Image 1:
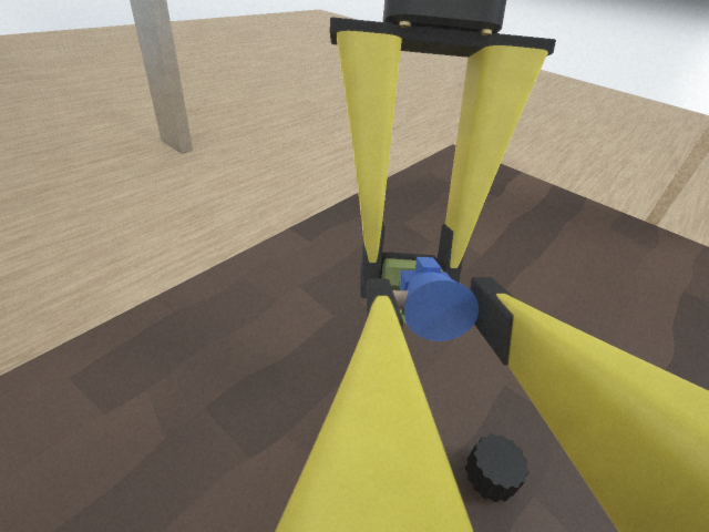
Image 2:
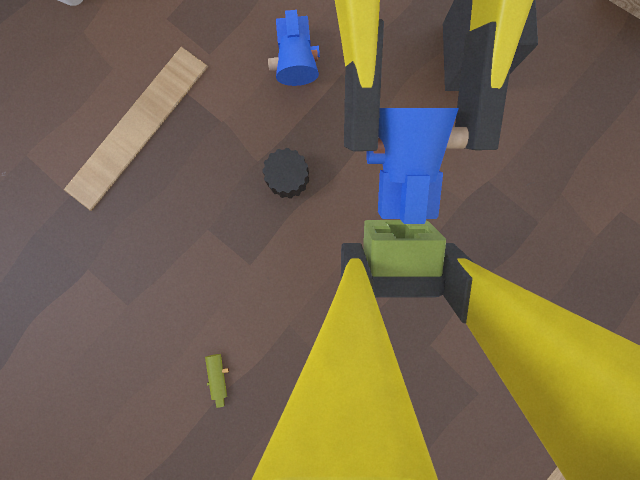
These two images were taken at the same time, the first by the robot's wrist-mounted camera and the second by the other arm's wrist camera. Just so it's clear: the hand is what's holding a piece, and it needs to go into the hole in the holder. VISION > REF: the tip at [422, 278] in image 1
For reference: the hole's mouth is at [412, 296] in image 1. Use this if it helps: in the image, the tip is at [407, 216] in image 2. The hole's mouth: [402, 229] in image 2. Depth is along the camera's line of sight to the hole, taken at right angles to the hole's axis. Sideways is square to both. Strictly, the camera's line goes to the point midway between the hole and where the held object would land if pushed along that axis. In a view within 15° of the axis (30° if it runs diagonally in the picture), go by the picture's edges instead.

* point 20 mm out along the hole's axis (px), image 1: [419, 312]
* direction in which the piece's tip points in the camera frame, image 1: [-0.03, -0.29, 0.96]
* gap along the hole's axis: 9.1 mm
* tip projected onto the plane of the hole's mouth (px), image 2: [405, 239]
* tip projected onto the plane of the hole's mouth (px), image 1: [418, 272]
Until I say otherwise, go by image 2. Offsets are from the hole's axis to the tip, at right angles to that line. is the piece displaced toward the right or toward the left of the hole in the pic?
toward the right
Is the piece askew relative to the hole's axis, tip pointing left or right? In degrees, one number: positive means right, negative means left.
0
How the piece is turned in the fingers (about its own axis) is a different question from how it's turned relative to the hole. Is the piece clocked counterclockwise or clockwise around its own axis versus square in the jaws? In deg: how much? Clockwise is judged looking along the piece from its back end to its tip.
clockwise, 3 degrees
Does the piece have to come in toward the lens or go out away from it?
out
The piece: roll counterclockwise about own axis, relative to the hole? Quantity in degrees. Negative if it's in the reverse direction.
1
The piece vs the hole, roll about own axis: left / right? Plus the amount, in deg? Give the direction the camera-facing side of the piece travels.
right, 1 degree
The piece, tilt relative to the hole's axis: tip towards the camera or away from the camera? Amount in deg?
0 degrees
